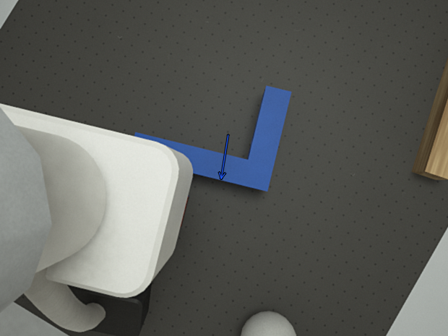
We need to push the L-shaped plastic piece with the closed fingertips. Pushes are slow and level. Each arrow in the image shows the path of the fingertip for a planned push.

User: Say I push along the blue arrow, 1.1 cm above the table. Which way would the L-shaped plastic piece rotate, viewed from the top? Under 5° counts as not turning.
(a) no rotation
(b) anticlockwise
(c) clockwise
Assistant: a
